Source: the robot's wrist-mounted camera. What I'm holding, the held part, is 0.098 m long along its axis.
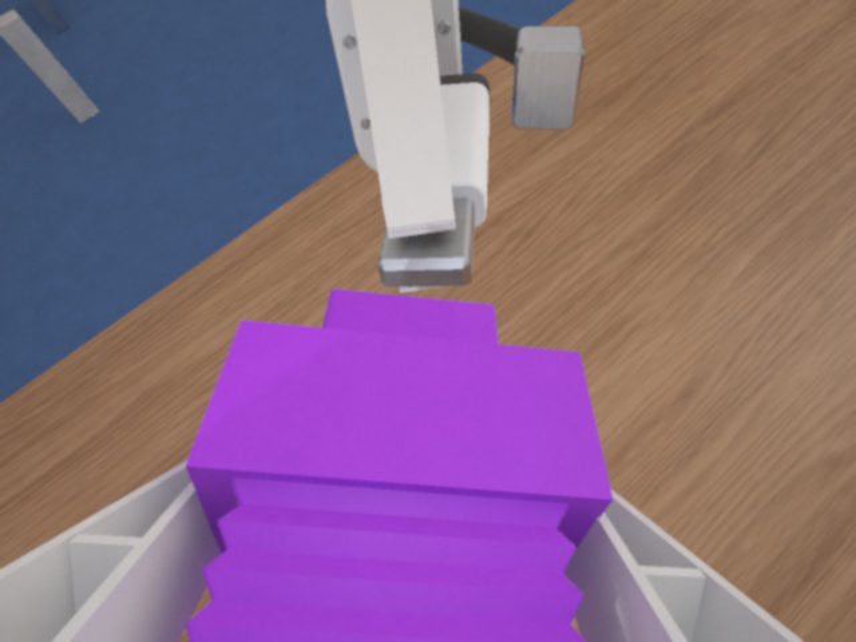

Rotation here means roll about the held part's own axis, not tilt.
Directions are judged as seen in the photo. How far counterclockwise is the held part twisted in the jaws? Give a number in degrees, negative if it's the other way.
-2
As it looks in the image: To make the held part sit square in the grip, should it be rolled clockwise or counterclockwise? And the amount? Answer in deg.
2° counterclockwise
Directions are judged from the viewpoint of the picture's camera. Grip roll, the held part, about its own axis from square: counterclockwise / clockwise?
Clockwise
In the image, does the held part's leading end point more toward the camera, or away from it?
Away
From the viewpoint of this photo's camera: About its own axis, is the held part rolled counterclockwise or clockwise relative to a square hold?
Clockwise
